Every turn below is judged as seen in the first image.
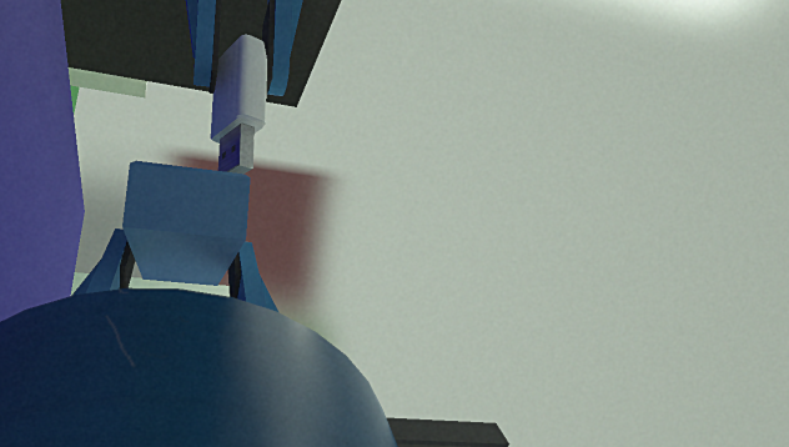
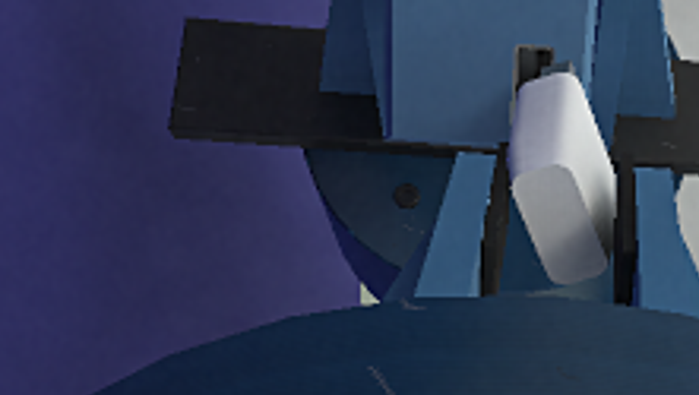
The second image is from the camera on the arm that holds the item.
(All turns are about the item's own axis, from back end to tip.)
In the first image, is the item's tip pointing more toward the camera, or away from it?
toward

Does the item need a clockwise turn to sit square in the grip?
no
